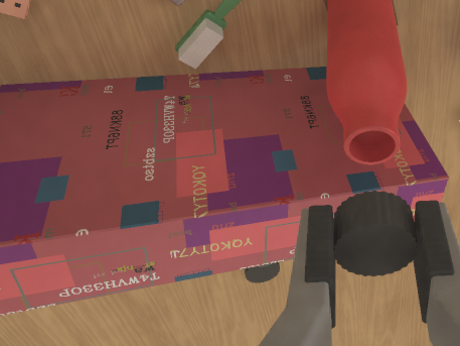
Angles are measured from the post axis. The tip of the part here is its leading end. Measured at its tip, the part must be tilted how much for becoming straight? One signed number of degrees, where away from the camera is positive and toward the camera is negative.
-6°
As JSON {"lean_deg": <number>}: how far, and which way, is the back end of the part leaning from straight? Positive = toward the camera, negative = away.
{"lean_deg": 6}
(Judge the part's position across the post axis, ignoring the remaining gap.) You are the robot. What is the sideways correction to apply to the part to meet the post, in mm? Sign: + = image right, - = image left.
+1.7 mm
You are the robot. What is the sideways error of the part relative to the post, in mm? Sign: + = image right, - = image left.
-1.7 mm
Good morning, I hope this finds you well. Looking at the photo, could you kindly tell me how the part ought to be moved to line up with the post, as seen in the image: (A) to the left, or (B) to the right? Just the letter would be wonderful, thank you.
B
